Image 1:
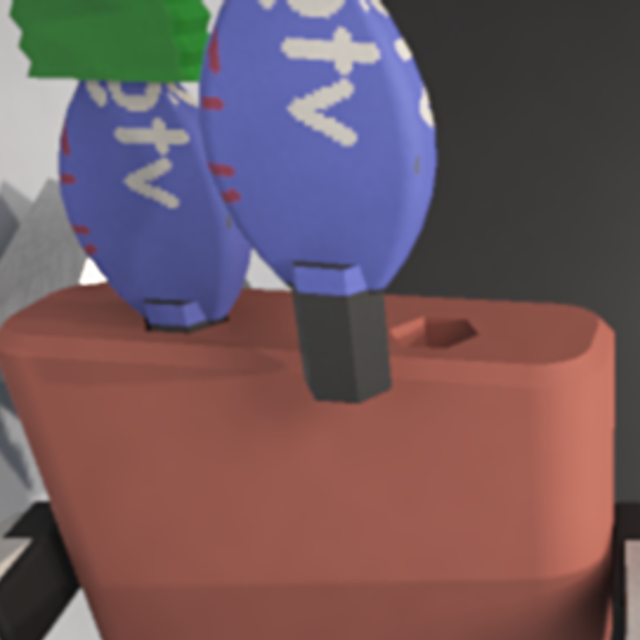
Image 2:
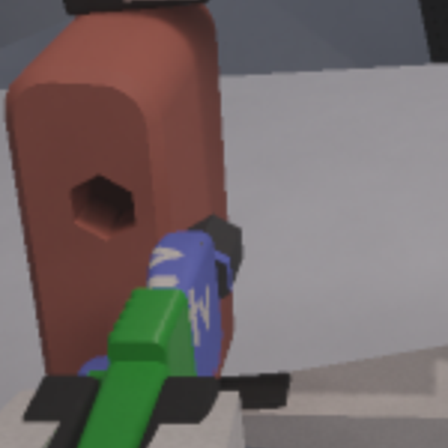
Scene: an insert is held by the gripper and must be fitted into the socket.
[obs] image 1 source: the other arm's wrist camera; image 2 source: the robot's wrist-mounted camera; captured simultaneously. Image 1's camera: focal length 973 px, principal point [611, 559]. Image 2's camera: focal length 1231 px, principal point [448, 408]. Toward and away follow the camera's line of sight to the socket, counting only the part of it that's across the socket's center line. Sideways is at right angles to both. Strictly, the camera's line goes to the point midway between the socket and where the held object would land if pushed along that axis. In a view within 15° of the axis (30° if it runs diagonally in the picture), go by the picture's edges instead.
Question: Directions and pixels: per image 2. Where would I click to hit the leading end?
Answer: [216, 241]
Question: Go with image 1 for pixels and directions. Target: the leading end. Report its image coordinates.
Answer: [348, 386]
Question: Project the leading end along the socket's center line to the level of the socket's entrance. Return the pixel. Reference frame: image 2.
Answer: [216, 240]
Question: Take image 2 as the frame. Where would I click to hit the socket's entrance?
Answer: [103, 207]
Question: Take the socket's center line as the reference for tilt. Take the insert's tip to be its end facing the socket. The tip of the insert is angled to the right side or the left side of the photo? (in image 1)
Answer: It is angled to the left side.
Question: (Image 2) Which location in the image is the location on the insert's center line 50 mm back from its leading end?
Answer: [141, 416]
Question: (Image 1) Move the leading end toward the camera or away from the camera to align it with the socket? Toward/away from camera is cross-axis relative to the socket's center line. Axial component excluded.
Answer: Away
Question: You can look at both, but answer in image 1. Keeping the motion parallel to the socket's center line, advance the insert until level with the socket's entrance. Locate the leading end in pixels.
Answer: [348, 388]
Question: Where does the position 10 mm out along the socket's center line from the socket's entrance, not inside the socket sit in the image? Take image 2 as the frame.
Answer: [85, 237]
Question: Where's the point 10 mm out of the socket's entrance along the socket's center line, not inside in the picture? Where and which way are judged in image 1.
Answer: [426, 244]
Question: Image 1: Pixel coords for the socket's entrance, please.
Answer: [434, 332]
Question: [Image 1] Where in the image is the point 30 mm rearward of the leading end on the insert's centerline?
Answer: [310, 57]
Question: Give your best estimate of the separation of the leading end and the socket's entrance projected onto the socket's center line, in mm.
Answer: 0 mm
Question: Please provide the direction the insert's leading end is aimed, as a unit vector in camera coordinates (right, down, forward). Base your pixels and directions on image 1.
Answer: [-0.05, 0.82, 0.57]
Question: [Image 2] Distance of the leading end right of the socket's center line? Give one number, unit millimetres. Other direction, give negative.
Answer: +16
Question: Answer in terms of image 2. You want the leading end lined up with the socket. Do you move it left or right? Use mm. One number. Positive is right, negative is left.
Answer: -16
